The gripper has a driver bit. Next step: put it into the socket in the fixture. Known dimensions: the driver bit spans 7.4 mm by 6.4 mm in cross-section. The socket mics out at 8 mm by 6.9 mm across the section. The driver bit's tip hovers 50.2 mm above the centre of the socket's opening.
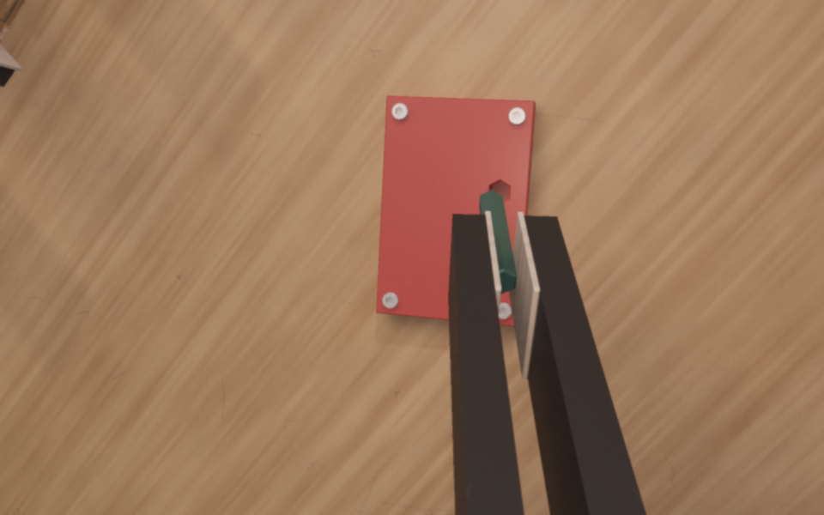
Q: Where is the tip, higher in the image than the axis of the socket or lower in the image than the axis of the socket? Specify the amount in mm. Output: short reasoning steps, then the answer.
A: Tip at (490, 200), socket at (499, 192)
Gap along the axis ≈ 50.2 mm
Pushed straight in, it lands at (504, 195)
Its miss has a component of 3.2 px down in the image
Scale that way ≈ 2.88 px/mm
Offset = 3.2 / 2.88 = 1.1 mm
Answer: Lower, 1.1 mm
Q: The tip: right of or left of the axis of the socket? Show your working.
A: Tip at (490, 200), socket at (499, 192)
Gap along the axis ≈ 50.2 mm
Pushed straight in, it lands at (504, 195)
Its miss has a component of 5.6 px right
Scale that way ≈ 2.88 px/mm
Offset = 5.6 / 2.88 = 1.9 mm
Answer: Right
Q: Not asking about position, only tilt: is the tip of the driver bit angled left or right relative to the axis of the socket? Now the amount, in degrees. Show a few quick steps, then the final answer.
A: Tip at (490, 200)
30 mm back along its center line: (499, 258)
If it were straight, that would be at (478, 204)
The difference has a component of 20.1 px right
At about 4.14 px/mm, that's 20.1 / 4.14 = 4.9 mm
Its rear end leans asin(4.9 / 30) = 9° that way, so its tip points left
Answer: Left, 9°
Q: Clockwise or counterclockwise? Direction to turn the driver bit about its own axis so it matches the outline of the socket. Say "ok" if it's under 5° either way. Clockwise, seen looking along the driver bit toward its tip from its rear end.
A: ok
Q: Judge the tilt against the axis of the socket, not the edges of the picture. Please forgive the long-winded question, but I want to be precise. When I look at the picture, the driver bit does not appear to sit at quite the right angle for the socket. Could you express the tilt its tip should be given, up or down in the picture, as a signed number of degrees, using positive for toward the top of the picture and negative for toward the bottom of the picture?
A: -26°
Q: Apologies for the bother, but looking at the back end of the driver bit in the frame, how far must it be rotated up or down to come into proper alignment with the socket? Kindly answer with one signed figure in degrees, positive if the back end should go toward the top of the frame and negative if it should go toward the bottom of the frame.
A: +26°
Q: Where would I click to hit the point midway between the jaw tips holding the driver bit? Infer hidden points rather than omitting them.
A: (499, 253)
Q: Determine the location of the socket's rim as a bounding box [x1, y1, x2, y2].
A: [489, 181, 509, 202]
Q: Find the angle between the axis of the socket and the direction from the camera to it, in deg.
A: 5°
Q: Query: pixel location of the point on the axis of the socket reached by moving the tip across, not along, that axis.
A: (483, 196)
